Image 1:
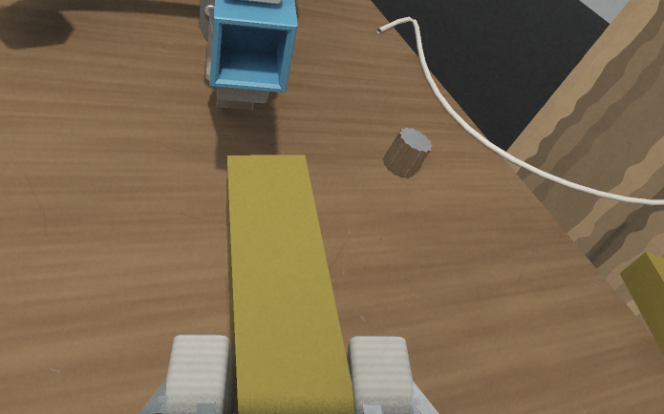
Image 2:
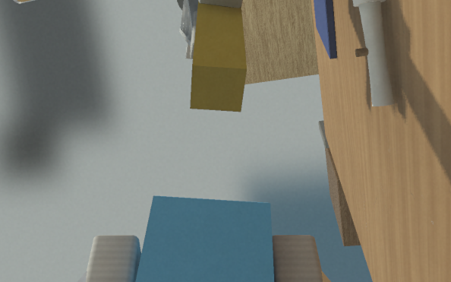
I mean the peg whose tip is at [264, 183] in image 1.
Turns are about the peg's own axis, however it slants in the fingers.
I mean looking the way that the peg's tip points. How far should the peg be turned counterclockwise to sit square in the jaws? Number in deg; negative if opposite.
4.9
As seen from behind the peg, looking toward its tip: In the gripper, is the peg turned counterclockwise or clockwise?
Clockwise
